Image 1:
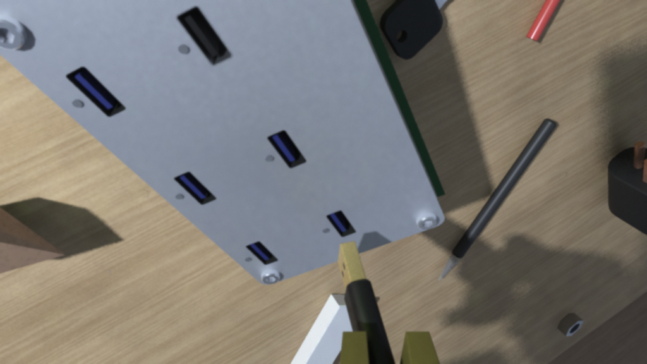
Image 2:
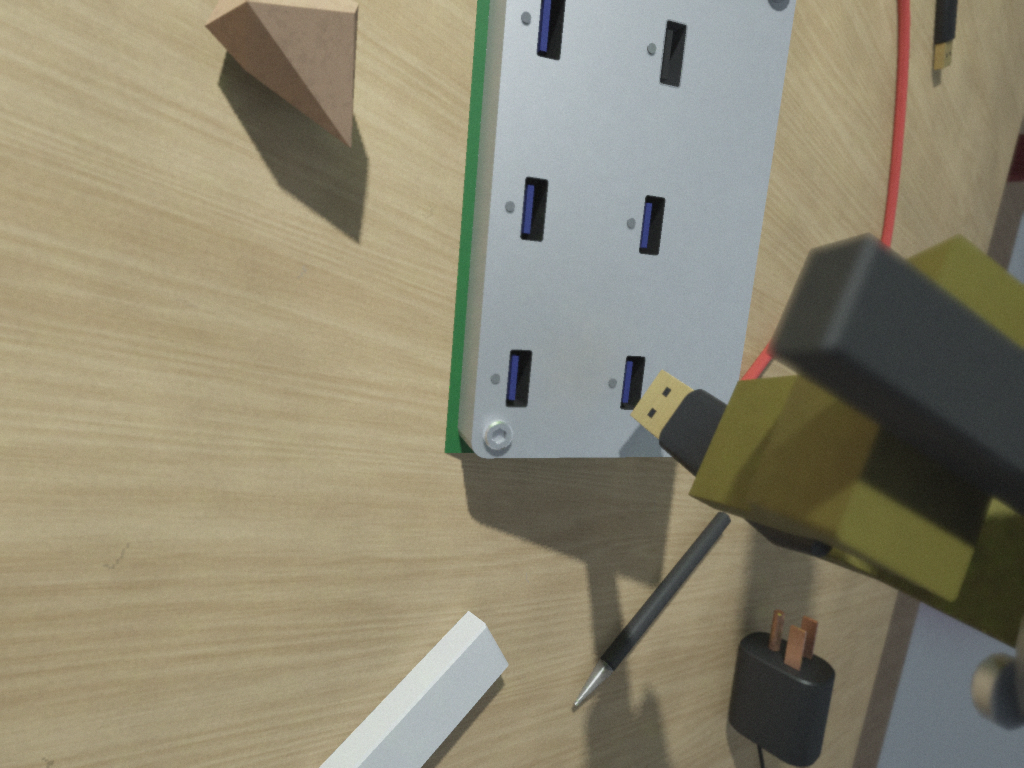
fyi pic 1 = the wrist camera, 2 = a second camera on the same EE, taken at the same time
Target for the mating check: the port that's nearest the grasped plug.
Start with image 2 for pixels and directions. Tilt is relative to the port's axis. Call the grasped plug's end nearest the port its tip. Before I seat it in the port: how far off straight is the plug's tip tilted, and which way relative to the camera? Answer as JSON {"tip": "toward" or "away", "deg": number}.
{"tip": "toward", "deg": 5.4}
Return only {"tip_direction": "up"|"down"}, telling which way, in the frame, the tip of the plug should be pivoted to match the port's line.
{"tip_direction": "down"}
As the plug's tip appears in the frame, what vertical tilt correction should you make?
Tip tilted down
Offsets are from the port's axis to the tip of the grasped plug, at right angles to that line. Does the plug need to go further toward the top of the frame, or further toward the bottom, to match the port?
Further toward the top
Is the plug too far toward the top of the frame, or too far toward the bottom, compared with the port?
Too far toward the bottom
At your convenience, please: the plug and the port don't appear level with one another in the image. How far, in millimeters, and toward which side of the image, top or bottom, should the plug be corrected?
Toward the top, 1.3 mm
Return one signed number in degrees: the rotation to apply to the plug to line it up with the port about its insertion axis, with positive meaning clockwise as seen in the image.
-25.2
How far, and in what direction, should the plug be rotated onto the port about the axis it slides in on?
25.2 degrees counterclockwise
